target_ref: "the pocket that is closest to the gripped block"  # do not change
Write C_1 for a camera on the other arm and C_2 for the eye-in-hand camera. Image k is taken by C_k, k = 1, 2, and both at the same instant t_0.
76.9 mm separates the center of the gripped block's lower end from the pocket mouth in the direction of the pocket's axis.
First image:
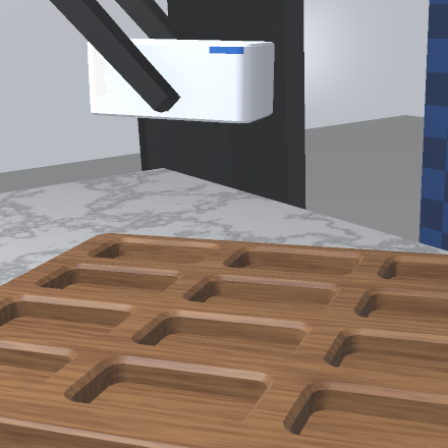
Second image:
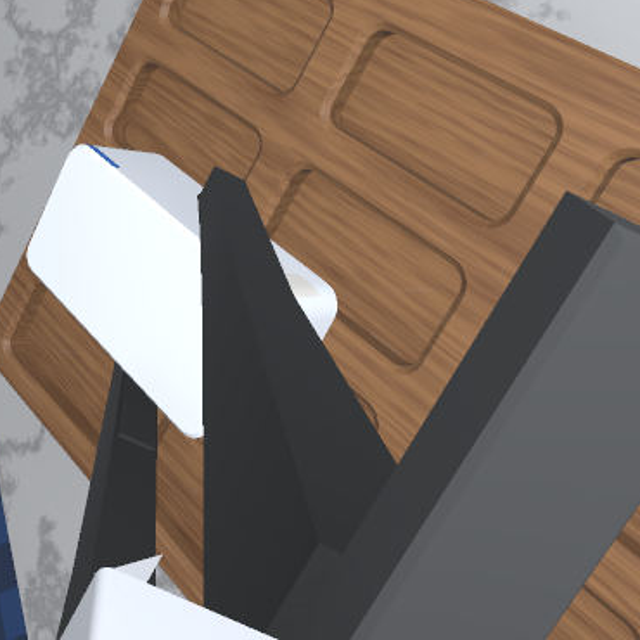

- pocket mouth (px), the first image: (222, 332)
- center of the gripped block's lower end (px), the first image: (182, 114)
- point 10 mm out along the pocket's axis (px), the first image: (220, 306)
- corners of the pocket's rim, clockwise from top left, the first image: (131, 340), (168, 310), (309, 324), (284, 358)
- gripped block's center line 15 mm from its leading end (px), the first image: (181, 66)
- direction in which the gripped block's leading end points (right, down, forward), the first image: [-0.01, 0.94, 0.35]
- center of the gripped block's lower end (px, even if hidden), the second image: (208, 276)
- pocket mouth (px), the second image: (348, 262)
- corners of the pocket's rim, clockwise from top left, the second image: (297, 161), (466, 276), (405, 375), (248, 251)
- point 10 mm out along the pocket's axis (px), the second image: (330, 263)
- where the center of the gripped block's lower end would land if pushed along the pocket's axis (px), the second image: (379, 269)
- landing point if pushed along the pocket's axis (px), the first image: (196, 334)
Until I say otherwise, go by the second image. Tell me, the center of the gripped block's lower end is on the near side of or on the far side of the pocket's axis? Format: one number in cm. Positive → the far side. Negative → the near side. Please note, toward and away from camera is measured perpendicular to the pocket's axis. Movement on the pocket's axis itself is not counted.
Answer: -0.89
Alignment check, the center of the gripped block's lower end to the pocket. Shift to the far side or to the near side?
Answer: far side
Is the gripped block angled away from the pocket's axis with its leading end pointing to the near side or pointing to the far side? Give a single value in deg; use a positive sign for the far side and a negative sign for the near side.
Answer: -3
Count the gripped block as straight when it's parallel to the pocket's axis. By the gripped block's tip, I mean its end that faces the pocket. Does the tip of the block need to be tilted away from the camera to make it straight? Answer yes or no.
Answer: yes
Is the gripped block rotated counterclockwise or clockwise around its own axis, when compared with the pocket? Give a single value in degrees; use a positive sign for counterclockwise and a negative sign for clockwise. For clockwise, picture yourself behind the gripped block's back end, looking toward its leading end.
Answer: 1
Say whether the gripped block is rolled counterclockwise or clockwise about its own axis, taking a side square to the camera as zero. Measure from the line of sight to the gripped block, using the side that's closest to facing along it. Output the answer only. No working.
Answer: clockwise
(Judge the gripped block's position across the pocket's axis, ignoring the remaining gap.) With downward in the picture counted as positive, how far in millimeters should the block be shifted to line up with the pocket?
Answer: -2.1 mm
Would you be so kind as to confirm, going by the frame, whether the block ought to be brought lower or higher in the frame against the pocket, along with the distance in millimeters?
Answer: Higher, 2.1 mm
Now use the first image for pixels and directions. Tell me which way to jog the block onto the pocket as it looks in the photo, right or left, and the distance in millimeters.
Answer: Right, 9.2 millimeters
